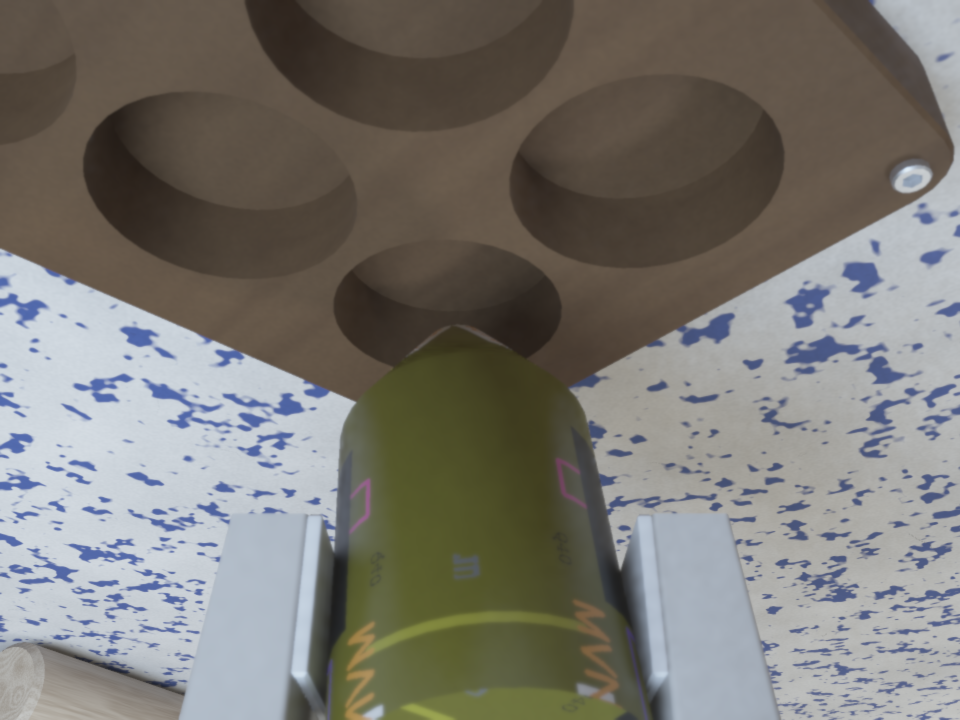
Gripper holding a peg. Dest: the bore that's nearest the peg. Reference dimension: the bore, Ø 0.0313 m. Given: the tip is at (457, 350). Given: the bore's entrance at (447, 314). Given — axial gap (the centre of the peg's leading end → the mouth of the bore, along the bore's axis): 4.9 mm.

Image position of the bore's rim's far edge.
(447, 376)
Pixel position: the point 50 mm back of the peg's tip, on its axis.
(484, 685)
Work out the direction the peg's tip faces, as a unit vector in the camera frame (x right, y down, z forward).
[-0.07, -0.66, 0.75]
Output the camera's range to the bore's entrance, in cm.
13.3 cm
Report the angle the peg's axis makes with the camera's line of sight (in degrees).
41°
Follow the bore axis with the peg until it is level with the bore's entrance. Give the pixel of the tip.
(457, 321)
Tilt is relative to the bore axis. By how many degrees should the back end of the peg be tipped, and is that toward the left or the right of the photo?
4°, toward the left.
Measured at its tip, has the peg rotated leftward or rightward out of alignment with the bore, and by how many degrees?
Leftward, 4°
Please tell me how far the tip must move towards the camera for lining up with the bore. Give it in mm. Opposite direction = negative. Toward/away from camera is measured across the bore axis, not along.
1.5
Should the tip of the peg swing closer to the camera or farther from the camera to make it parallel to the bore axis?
Closer
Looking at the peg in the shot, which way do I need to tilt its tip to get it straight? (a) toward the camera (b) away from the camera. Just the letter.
a
